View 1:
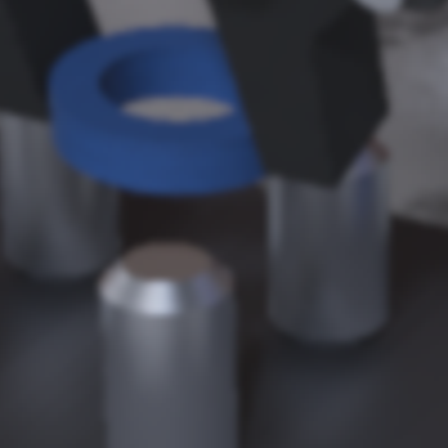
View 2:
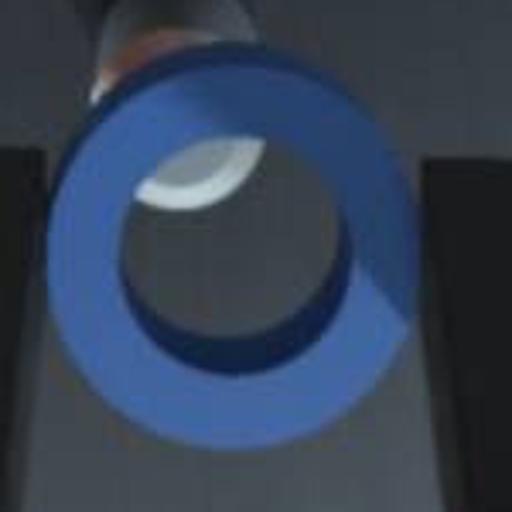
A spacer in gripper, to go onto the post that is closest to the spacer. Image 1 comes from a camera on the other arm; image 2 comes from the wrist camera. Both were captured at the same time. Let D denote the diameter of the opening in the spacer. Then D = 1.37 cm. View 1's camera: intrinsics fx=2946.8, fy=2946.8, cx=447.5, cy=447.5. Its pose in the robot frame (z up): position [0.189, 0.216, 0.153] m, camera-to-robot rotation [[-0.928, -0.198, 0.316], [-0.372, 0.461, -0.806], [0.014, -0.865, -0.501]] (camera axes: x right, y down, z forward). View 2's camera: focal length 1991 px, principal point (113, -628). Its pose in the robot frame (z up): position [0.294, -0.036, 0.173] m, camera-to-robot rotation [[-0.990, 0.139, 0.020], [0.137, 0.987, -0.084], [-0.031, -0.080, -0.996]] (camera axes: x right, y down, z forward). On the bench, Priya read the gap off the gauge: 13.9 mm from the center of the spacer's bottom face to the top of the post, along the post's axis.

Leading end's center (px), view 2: (227, 222)
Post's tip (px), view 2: (178, 126)
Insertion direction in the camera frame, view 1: [-0.01, 0.87, 0.50]
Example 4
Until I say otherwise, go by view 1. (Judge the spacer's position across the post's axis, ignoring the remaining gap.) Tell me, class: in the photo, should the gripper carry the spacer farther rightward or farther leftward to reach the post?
It should carry it farther leftward.
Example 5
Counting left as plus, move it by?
1.5 mm
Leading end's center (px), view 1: (178, 134)
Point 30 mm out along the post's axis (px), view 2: (178, 296)
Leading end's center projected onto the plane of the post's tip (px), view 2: (222, 151)
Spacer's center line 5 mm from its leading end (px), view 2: (235, 256)
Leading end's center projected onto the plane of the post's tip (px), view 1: (183, 277)
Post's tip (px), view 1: (165, 263)
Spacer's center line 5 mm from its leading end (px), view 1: (178, 82)
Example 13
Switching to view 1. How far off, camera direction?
3.0 mm too close to the camera.
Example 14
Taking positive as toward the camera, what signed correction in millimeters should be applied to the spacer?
-3.0 mm
